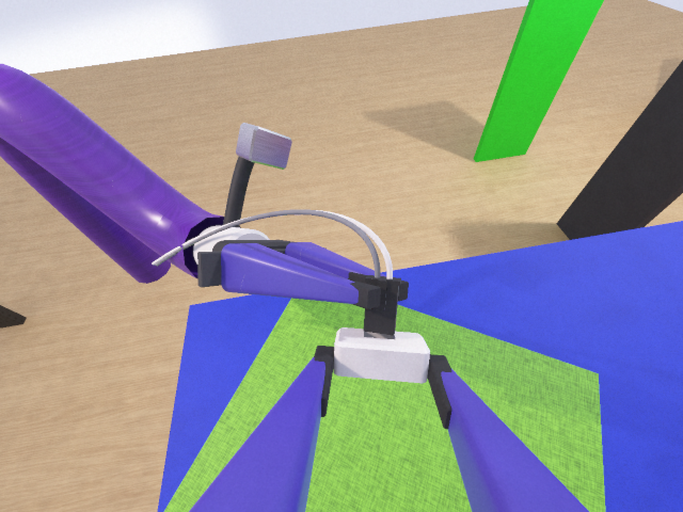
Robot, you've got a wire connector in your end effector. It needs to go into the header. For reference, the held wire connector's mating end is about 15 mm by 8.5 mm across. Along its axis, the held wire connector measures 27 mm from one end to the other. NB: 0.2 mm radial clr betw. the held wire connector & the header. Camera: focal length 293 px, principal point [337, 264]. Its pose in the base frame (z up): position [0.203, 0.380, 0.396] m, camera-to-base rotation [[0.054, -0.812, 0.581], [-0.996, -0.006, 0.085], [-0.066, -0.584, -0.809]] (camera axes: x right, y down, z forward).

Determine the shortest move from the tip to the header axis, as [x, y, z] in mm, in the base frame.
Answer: [0.0, 0.0, 0.0]
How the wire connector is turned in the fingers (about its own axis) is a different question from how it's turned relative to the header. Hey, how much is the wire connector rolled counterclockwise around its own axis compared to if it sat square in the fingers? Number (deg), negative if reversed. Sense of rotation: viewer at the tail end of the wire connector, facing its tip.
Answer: 30
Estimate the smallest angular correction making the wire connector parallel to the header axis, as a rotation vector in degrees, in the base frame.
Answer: [0, 0, 0]
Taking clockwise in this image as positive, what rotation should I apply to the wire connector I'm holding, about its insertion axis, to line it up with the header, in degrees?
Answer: -11°
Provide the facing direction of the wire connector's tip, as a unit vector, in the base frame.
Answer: [-0.72, 0.06, -0.69]
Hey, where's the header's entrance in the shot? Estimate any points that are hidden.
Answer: [379, 334]
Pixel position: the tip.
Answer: [379, 330]
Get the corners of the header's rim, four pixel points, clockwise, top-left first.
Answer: [363, 330], [393, 332], [395, 339], [364, 337]
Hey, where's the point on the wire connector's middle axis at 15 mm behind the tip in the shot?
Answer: [381, 301]
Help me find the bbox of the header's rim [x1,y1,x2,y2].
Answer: [363, 330, 395, 339]
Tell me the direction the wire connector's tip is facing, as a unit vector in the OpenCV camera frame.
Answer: [-0.05, 0.99, 0.15]
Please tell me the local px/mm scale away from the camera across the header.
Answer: 0.7
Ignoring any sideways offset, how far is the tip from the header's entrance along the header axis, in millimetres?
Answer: 2.3 mm
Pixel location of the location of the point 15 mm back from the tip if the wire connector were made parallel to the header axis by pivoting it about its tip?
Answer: [381, 301]
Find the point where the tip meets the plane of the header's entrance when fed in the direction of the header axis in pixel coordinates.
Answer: [379, 334]
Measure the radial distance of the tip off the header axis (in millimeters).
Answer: 0.0
